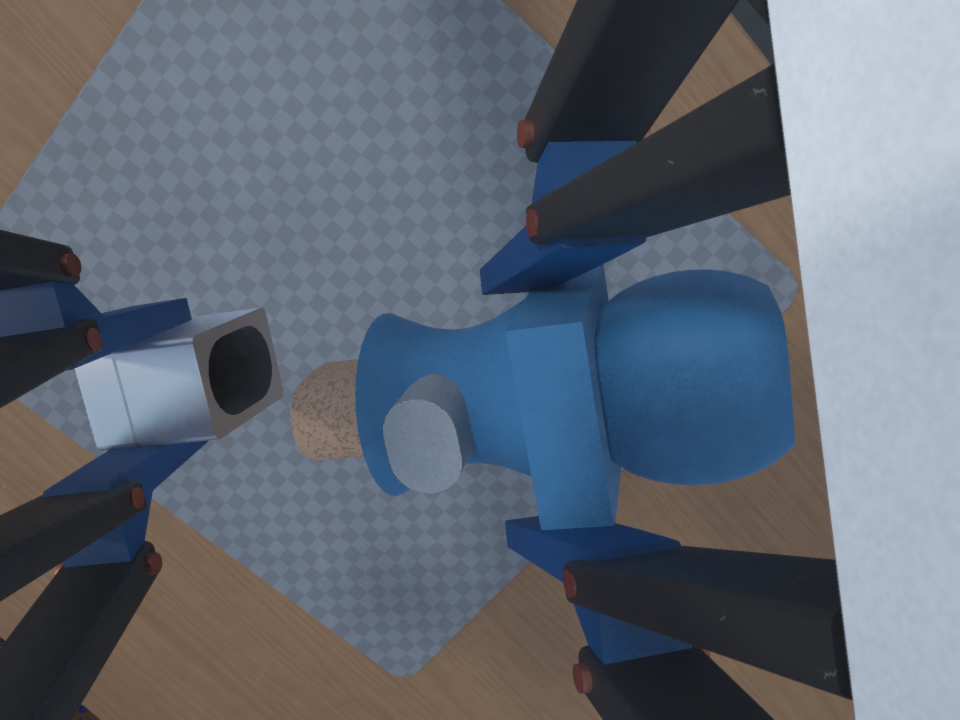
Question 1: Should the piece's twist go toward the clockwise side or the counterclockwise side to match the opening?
clockwise
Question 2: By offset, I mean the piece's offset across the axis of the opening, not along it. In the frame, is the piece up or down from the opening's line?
It's down from the line in the frame.
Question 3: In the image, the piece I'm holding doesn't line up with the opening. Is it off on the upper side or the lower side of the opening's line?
lower
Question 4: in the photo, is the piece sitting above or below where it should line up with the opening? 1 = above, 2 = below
2
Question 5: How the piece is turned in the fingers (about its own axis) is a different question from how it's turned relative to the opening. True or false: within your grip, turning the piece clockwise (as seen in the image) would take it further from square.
False
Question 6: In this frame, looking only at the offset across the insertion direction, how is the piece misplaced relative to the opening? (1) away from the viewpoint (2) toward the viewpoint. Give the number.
2
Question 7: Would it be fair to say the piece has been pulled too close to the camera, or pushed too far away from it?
pulled
